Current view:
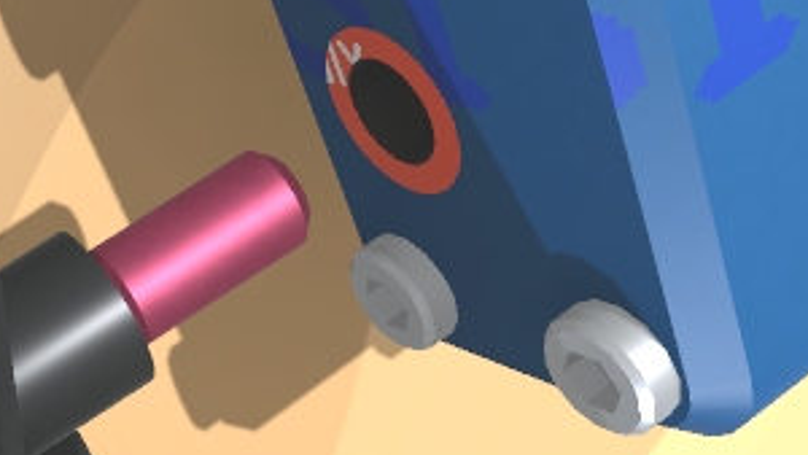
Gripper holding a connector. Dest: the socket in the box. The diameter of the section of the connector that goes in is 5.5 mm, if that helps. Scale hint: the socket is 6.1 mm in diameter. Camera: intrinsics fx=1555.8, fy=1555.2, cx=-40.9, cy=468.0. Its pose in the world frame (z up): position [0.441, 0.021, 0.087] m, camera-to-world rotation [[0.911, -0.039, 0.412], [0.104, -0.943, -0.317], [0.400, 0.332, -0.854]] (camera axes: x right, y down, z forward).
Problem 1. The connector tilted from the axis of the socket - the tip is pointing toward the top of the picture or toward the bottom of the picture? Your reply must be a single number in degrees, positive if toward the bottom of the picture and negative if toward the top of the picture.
2
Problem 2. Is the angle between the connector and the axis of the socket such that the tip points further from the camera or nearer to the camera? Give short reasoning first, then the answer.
If it were straight, the connector would be seen about 66° from end-on
It's seen about 70° from end-on
Its rear end leans 70 - 66 = 4° further from the camera, so its tip points nearer to the camera
Final answer: nearer
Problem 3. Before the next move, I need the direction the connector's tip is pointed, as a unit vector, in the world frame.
[0.82, 0.57, 0.09]
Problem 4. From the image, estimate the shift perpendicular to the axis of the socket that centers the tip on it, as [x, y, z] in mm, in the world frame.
[-0.6, 0.9, 1.7]
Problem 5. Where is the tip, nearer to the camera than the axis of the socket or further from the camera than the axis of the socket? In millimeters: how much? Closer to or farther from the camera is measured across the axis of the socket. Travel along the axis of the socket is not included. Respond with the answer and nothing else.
2.0 mm further
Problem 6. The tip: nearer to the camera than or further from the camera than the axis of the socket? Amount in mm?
2.0 mm further
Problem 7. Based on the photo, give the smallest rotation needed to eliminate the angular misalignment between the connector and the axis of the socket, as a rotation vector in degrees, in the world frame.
[-3, 4, 0]
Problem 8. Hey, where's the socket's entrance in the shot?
(391, 112)
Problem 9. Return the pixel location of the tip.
(286, 189)
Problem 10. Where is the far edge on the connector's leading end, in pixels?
(276, 197)
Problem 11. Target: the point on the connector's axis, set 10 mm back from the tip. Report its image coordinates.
(121, 295)
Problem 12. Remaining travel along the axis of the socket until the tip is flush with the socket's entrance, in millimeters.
5.9 mm
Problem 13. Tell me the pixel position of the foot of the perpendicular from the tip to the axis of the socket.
(299, 176)
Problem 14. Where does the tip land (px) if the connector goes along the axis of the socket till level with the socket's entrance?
(376, 126)
